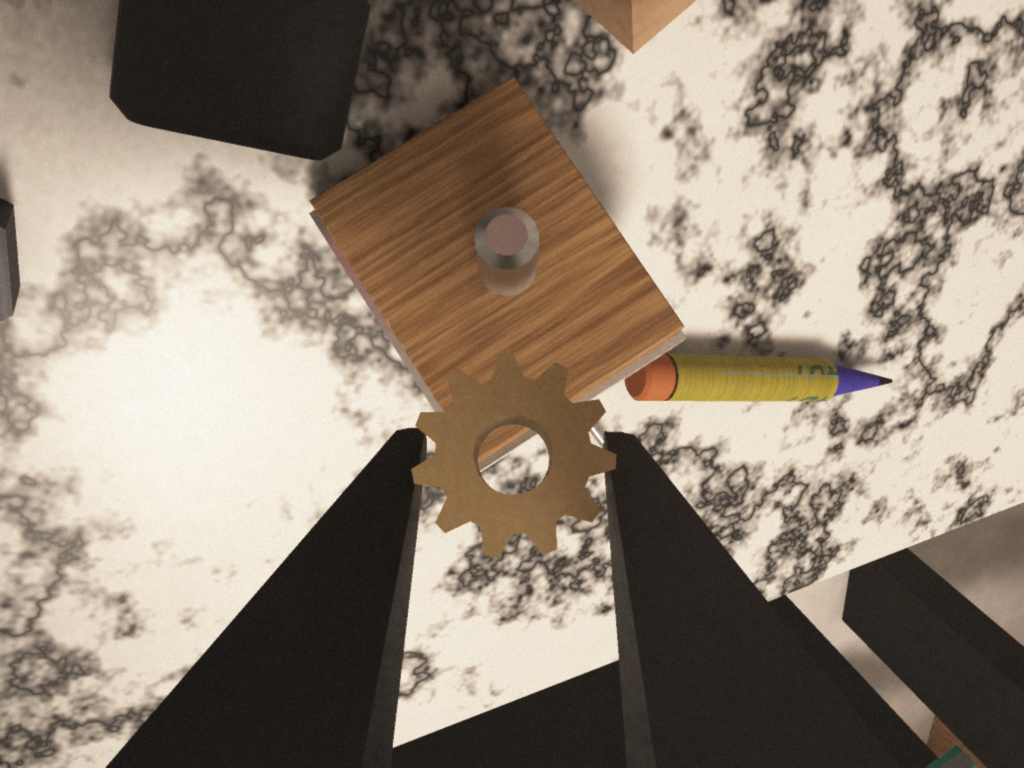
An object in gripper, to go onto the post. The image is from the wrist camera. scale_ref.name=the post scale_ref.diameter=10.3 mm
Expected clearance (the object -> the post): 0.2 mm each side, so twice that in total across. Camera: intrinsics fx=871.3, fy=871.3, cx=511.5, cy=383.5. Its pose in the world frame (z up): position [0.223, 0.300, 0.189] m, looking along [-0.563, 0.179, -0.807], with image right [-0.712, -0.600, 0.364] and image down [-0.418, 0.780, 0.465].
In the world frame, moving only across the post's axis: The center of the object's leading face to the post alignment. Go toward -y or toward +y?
-y
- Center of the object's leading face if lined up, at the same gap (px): (506, 232)

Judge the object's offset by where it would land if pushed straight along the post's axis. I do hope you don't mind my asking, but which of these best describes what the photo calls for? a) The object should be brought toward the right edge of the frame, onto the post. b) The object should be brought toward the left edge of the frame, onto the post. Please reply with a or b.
b

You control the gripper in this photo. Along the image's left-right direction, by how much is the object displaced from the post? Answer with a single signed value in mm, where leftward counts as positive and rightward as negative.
-1 mm

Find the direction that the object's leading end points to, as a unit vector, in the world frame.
[-0.62, 0.28, -0.74]

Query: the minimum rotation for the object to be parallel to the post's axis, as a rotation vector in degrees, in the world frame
[0, 0, 0]
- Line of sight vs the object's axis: 3°

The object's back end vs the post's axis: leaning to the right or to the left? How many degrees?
0°

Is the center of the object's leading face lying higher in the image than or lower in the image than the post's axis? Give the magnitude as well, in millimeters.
35 mm lower
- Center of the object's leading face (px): (513, 459)
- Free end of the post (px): (506, 234)
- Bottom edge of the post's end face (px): (506, 255)
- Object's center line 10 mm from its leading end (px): (513, 456)
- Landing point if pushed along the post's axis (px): (513, 460)
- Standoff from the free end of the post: 1 mm
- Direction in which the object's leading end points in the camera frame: [0.00, 0.13, 0.99]
